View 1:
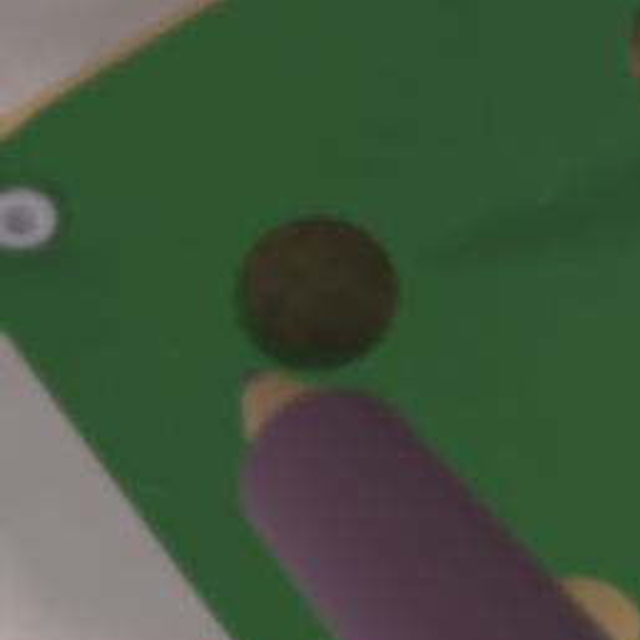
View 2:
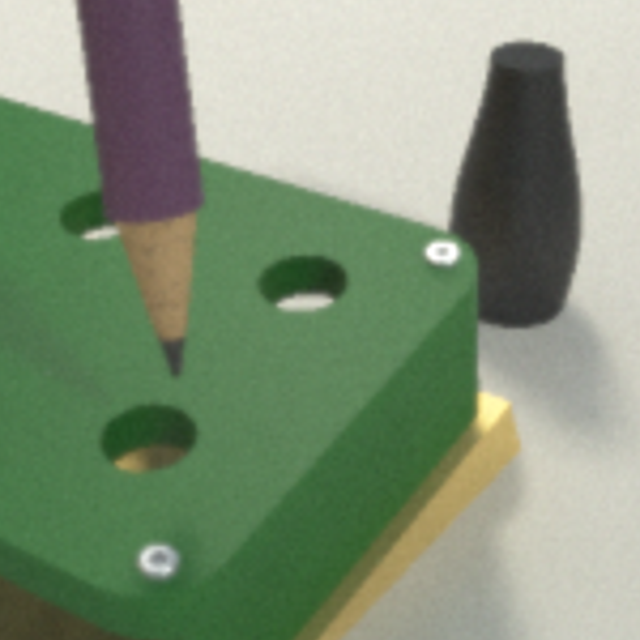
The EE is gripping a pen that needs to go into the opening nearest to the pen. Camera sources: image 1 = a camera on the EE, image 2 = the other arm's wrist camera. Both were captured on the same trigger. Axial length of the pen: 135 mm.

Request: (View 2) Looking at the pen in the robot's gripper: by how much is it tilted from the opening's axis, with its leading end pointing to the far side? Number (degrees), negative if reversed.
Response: -19
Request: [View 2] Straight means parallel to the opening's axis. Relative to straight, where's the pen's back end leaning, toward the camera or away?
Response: It's leaning away from the camera.
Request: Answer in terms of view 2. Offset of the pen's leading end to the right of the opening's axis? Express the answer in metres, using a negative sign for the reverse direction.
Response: 0.0041
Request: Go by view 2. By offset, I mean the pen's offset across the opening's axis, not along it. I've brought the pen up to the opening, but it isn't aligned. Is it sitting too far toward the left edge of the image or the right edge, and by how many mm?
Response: The right edge, 4.1 mm
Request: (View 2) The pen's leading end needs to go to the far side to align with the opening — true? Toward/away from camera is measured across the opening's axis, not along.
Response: yes
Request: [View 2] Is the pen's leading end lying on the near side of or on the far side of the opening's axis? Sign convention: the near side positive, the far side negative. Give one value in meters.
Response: 0.0026
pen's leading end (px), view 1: (250, 376)
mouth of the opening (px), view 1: (316, 294)
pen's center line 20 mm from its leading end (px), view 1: (334, 477)
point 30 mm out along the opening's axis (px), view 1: (285, 393)
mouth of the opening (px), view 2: (148, 437)
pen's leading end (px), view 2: (176, 375)
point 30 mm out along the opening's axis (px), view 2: (112, 218)
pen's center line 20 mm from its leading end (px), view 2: (153, 195)
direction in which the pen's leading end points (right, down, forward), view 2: [0.14, 0.96, 0.26]
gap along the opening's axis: 0.0104 m
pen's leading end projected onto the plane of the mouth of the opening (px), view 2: (187, 447)
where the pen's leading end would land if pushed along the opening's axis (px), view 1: (262, 342)
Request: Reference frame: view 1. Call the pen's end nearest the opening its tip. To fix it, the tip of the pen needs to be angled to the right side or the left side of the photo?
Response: It needs to be angled to the right side.
